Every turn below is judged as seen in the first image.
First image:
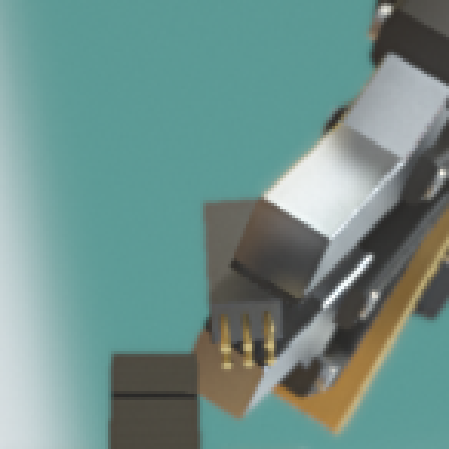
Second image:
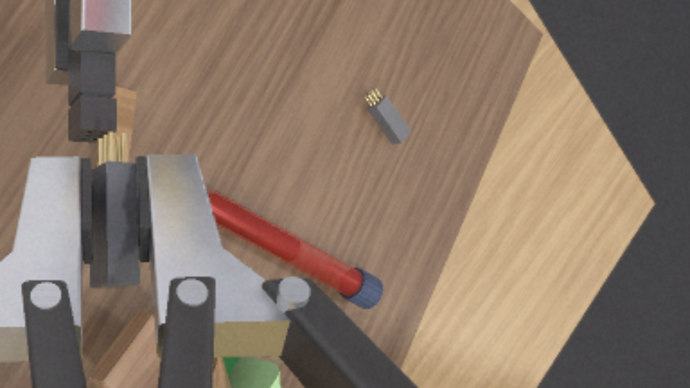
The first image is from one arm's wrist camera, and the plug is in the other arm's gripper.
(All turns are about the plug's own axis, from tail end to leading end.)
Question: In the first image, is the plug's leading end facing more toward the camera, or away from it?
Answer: toward

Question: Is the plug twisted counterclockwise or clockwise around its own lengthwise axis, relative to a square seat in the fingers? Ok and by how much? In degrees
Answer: 22.6° counterclockwise
